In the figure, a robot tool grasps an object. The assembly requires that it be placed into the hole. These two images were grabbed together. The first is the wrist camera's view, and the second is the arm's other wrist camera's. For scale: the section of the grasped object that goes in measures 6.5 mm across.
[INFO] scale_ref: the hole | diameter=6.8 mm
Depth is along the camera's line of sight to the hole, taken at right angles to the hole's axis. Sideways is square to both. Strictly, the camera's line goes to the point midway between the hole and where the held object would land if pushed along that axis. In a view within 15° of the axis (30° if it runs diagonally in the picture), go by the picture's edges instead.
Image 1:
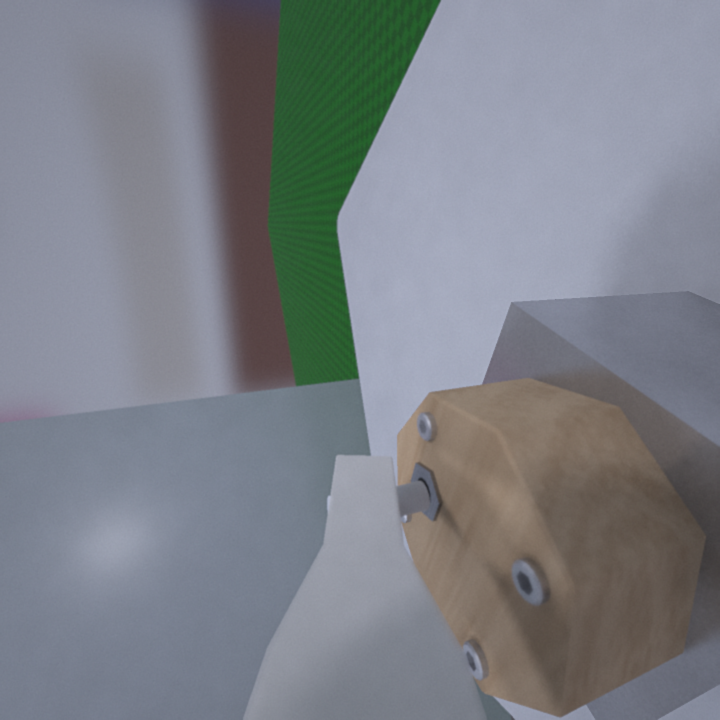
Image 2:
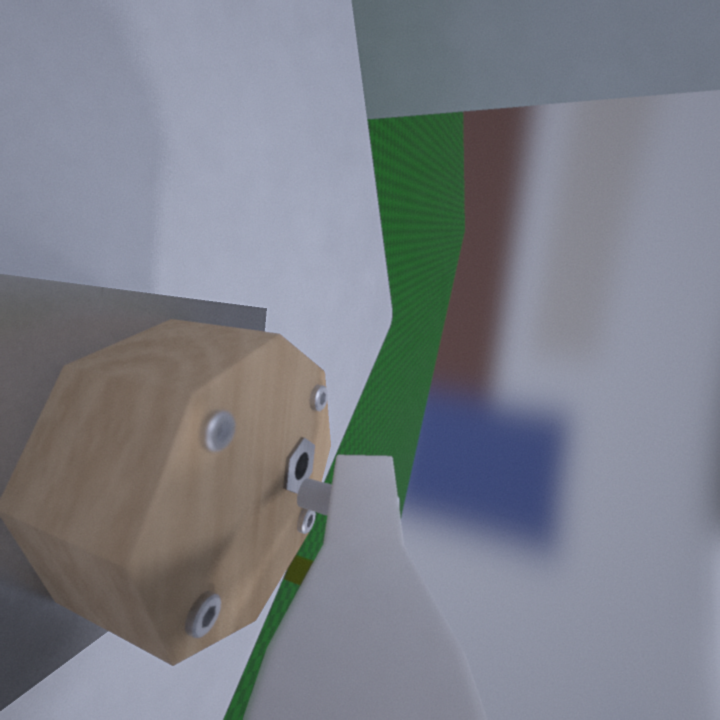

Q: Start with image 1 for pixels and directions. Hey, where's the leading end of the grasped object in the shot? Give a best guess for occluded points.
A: (422,495)
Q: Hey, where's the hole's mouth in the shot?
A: (423,491)
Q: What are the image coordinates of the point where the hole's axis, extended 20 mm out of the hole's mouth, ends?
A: (346,509)
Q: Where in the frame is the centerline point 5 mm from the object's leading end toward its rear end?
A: (403,500)
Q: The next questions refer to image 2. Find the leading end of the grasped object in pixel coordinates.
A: (304,492)
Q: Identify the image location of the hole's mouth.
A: (301,466)
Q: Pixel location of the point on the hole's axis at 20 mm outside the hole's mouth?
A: (380,486)
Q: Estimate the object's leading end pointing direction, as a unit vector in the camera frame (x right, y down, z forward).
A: [-0.93, -0.14, 0.34]
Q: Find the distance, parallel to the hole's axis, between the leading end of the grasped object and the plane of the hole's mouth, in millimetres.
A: 3 mm
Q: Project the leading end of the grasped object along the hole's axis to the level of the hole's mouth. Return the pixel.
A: (292,488)
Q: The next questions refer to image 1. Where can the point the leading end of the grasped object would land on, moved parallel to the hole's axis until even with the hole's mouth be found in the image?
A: (434,492)
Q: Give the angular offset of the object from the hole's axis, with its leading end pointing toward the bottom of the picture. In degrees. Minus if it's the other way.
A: 0
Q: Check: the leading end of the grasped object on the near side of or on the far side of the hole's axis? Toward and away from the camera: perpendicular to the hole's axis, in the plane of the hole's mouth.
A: Near side
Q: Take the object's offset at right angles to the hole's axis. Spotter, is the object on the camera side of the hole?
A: Yes
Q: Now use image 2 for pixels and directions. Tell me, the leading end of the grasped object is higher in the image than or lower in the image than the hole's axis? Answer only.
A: Lower
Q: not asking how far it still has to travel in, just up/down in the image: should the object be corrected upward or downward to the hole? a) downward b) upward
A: b
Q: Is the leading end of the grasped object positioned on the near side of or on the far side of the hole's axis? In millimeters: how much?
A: 1 mm to the near side
